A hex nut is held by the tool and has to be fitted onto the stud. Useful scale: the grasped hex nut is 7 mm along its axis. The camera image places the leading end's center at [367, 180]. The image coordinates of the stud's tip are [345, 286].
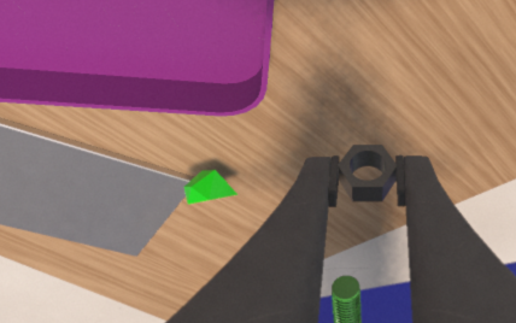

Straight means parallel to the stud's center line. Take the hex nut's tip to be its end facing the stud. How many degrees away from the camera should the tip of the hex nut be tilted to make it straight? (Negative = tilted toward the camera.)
-11°

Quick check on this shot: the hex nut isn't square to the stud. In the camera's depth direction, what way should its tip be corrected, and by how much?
Toward the camera, 11°

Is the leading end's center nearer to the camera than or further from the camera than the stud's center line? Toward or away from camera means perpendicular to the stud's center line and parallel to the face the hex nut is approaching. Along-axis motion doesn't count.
Further

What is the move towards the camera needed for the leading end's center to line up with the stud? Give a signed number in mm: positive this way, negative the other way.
9.6
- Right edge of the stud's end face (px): [359, 286]
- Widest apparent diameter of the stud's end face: 29 px
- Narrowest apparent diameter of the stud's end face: 25 px
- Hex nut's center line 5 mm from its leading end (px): [367, 169]
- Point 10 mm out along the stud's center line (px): [344, 262]
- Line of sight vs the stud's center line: 36 degrees
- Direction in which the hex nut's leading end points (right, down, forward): [0.00, 0.73, 0.69]
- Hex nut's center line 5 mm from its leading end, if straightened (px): [367, 166]
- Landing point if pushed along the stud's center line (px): [369, 256]
